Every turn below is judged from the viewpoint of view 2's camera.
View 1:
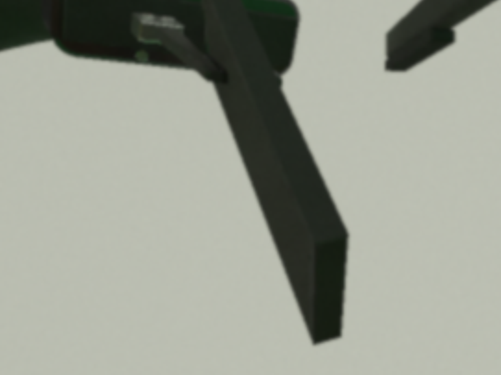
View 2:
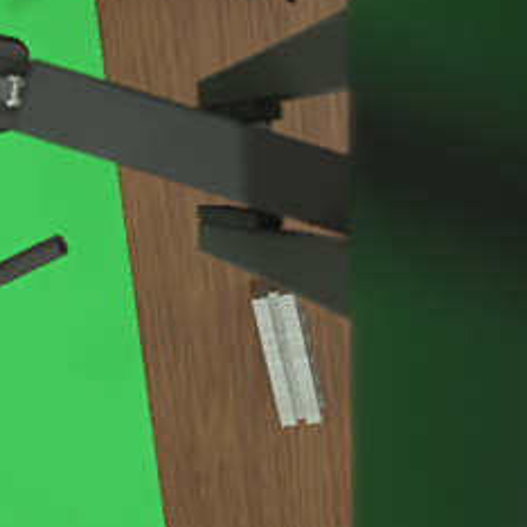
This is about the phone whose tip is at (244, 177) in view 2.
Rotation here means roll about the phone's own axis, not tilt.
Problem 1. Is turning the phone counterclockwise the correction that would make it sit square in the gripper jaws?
yes

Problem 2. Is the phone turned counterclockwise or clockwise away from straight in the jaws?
clockwise
